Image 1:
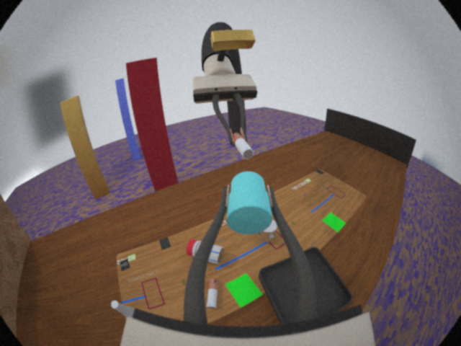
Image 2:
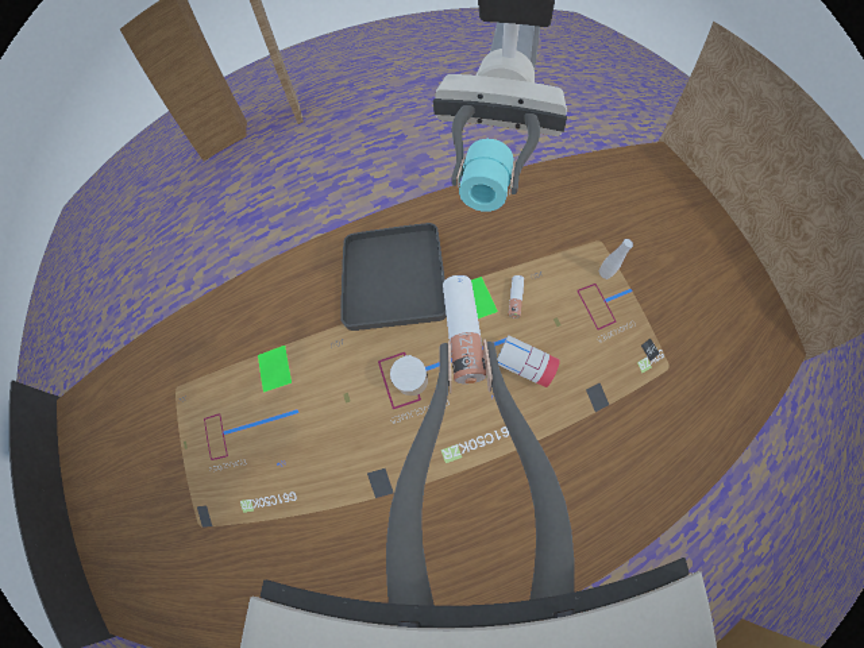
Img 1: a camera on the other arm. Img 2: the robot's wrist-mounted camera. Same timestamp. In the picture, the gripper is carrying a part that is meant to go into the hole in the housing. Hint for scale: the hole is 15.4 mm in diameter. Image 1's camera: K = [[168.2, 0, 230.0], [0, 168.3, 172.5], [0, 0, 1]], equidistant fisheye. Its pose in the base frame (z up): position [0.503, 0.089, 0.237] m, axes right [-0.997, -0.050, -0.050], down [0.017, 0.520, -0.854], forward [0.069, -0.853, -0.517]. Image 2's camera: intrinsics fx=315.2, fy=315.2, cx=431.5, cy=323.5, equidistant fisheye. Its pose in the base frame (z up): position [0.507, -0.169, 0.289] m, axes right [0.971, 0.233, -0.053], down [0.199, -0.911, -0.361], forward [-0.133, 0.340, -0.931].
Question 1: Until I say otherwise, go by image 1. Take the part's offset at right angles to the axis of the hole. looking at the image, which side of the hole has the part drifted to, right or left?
right
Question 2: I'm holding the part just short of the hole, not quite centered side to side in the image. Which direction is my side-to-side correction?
Leftward.
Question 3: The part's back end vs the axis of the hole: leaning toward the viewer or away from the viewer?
toward
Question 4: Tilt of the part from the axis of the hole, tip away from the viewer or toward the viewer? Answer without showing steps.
away
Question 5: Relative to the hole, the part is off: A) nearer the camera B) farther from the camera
B
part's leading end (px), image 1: [248, 154]
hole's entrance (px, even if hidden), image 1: [247, 184]
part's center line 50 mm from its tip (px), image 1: [235, 137]
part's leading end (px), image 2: [457, 283]
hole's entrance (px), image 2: [482, 194]
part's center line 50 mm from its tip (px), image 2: [470, 379]
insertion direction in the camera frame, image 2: [0.24, -0.89, 0.40]
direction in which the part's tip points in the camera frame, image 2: [-0.08, -0.88, 0.47]
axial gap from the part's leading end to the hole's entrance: 63.3 mm
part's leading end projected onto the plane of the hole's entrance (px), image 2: [476, 198]
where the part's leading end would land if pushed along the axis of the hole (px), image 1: [251, 188]
